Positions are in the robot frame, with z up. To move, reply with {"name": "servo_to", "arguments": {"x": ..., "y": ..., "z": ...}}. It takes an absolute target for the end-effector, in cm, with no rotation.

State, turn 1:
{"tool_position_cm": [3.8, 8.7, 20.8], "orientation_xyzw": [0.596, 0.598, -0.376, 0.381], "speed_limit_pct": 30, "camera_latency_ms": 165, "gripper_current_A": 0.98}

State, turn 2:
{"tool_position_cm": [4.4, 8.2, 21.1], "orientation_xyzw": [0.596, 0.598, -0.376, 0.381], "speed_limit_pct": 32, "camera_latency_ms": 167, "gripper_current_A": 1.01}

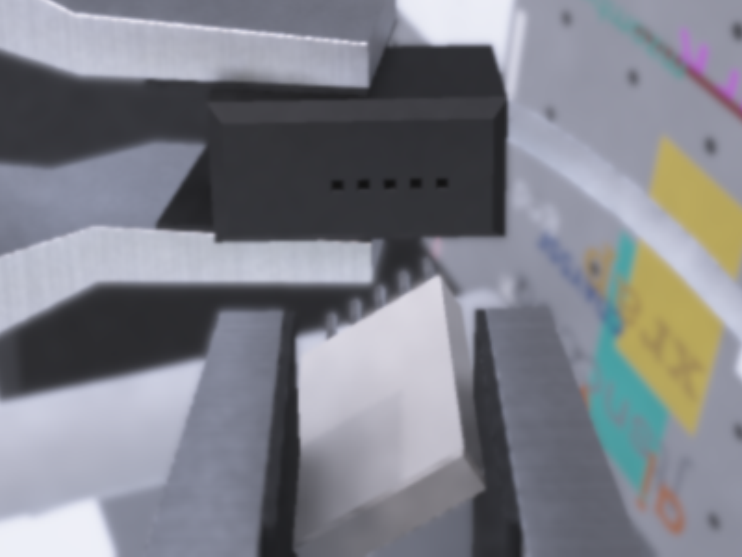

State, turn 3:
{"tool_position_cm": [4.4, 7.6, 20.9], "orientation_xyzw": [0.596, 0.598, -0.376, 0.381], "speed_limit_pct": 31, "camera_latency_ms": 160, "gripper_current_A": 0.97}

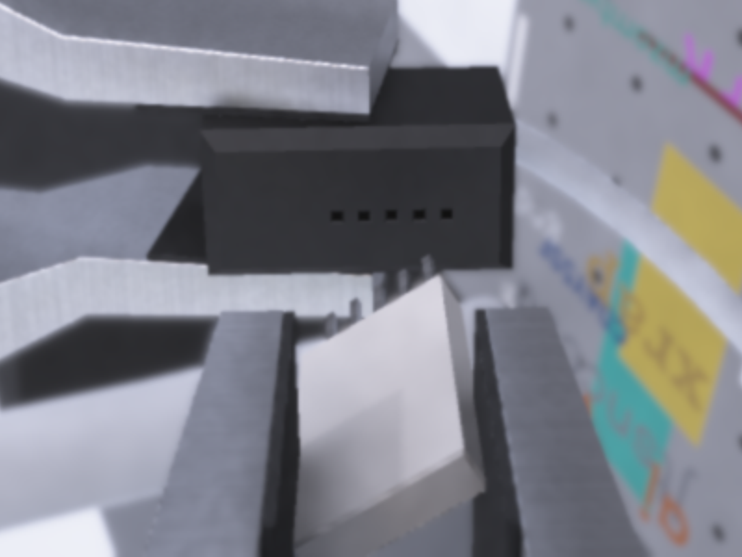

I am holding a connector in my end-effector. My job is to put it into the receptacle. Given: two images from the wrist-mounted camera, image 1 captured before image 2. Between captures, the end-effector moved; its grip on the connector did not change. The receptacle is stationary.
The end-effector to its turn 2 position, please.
{"name": "servo_to", "arguments": {"x": 4.4, "y": 8.2, "z": 21.1}}
